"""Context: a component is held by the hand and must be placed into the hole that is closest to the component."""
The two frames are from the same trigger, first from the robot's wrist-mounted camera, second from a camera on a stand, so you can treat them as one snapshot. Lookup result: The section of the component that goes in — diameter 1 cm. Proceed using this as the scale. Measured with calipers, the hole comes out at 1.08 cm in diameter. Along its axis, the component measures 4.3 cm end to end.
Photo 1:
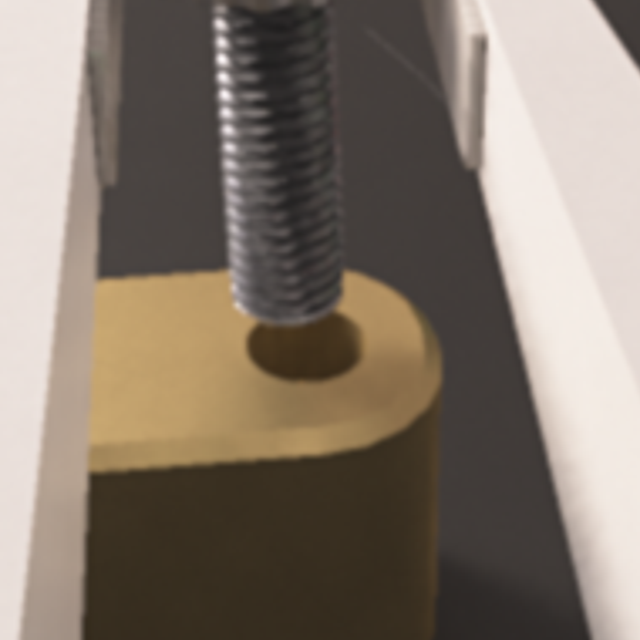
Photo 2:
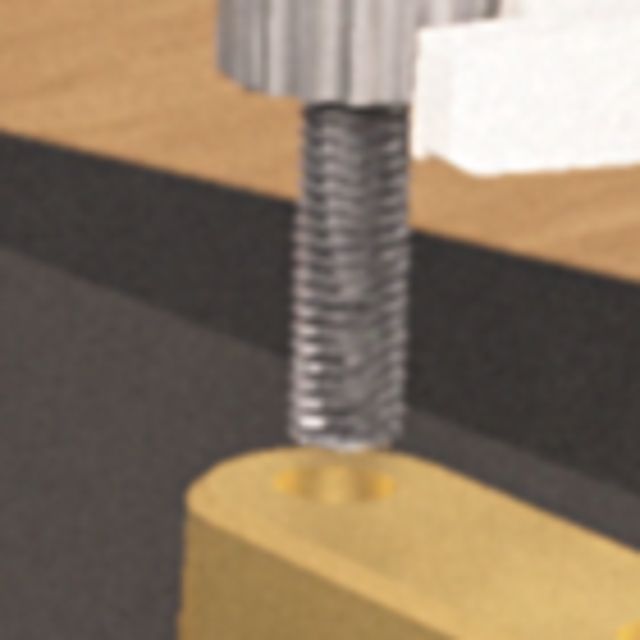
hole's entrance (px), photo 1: (306, 343)
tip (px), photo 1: (288, 296)
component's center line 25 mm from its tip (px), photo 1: (274, 39)
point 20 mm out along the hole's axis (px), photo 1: (302, 152)
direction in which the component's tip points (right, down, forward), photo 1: [0.05, 0.90, 0.44]
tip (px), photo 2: (345, 433)
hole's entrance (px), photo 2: (335, 484)
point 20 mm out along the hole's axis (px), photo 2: (348, 264)
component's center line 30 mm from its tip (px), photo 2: (356, 101)
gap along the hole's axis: 5.1 mm
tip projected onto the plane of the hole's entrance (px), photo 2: (342, 489)
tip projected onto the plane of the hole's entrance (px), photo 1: (289, 342)
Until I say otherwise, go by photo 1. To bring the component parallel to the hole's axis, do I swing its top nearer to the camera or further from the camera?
nearer
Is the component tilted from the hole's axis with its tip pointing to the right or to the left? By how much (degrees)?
right, 1°
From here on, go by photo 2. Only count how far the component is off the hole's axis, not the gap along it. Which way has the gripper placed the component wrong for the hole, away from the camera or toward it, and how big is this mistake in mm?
Toward the camera, 1.3 mm.
